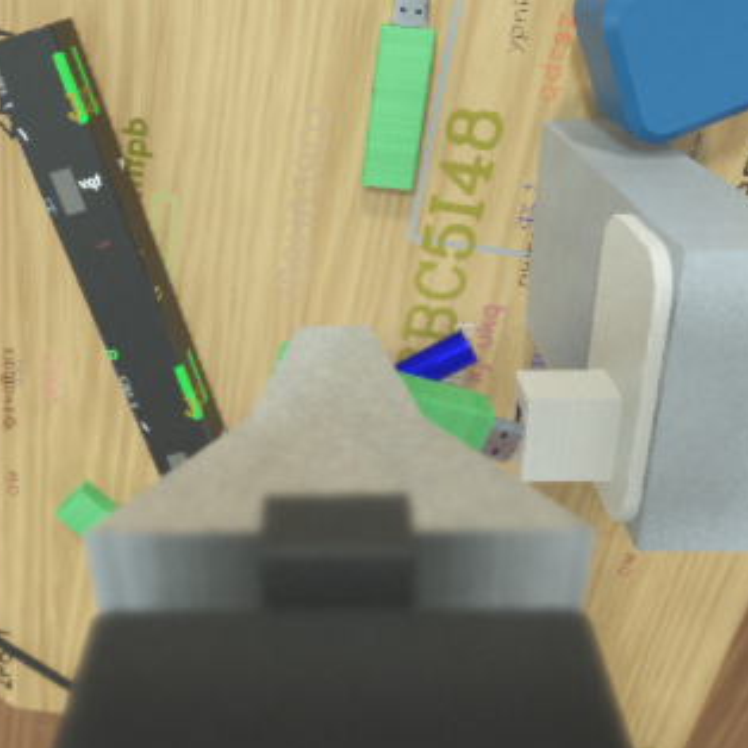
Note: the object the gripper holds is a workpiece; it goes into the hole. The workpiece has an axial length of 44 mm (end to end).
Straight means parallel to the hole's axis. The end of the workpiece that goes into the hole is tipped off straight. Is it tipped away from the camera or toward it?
away
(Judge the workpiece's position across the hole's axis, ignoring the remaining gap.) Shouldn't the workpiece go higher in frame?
Yes
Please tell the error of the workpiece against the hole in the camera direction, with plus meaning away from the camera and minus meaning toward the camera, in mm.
-5 mm
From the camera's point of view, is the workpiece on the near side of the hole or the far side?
The near side.
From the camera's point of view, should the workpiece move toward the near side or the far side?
Toward the far side.
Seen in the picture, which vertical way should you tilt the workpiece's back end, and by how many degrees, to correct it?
Down, 14°
